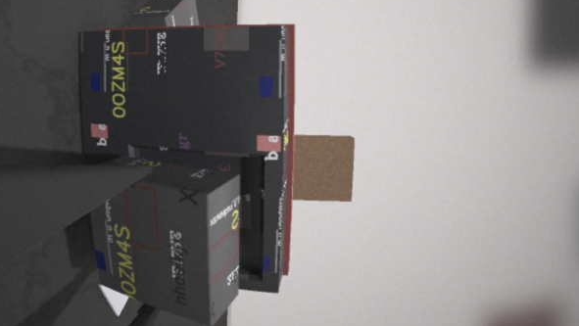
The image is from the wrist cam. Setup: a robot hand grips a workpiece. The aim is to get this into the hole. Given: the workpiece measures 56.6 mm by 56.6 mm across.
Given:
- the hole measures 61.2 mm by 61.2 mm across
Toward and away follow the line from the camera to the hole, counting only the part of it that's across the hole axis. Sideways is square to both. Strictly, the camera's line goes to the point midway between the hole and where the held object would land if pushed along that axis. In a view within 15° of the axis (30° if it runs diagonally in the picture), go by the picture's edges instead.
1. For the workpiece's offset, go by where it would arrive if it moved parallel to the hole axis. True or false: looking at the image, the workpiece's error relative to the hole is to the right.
False
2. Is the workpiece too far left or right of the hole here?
left
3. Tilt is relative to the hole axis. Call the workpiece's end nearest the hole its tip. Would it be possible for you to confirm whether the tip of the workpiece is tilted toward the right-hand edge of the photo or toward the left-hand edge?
It is tilted toward the right-hand edge.
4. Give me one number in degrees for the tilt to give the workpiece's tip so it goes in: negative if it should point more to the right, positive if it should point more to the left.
+9.4°
